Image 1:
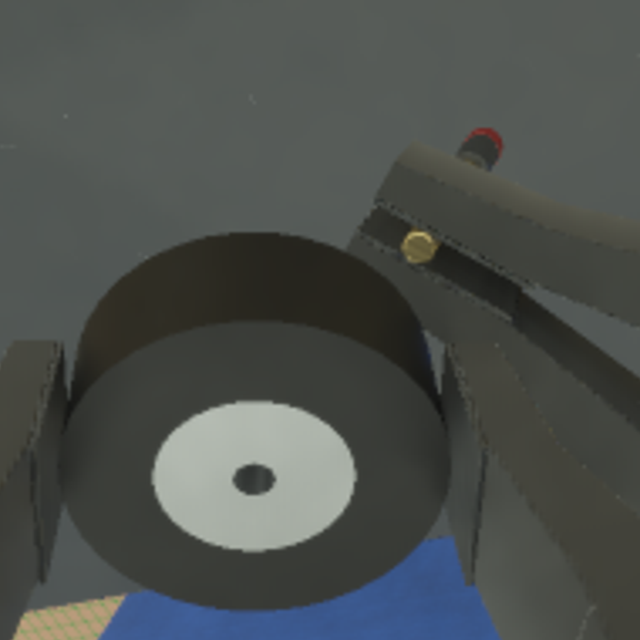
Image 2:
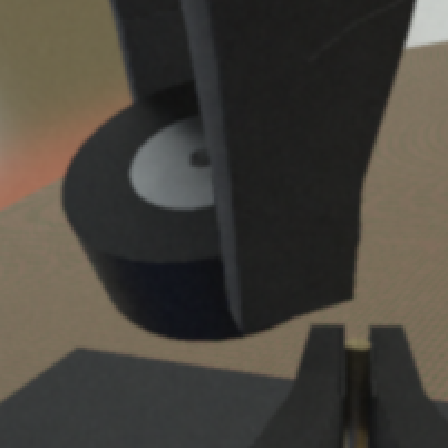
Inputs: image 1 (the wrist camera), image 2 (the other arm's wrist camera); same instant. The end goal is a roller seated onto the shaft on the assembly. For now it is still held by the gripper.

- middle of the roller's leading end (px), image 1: (252, 378)
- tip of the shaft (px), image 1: (418, 248)
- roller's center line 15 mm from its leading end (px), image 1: (253, 463)
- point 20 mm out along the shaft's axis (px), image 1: (390, 293)
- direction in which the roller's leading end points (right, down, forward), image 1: [0.01, -0.57, 0.82]
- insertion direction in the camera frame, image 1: [0.30, -0.28, 0.91]
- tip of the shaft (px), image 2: (357, 342)
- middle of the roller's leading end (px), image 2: (232, 243)
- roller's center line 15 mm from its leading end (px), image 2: (208, 171)
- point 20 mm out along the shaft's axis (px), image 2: (360, 223)
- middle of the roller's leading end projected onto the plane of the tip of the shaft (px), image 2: (236, 315)
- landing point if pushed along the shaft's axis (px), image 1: (279, 344)
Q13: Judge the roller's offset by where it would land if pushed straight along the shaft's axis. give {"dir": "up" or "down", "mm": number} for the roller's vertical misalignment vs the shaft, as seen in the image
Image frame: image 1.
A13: {"dir": "down", "mm": 14.2}
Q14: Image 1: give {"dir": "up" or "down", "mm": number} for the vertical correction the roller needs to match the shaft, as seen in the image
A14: {"dir": "up", "mm": 14.2}
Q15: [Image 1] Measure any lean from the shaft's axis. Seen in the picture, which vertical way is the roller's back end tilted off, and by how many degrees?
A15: Down, 18°
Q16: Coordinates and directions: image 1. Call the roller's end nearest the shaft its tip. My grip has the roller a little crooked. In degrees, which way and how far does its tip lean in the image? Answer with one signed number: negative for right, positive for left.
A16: 16°
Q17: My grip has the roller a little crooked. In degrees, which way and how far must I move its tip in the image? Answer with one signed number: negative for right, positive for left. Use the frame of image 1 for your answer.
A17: -16°
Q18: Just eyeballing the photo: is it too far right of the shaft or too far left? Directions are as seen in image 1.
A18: It's too far left.
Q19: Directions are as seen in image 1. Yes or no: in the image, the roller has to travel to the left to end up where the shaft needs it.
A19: No
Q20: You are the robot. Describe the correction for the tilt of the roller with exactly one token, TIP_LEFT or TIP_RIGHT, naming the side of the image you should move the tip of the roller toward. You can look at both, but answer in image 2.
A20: TIP_LEFT
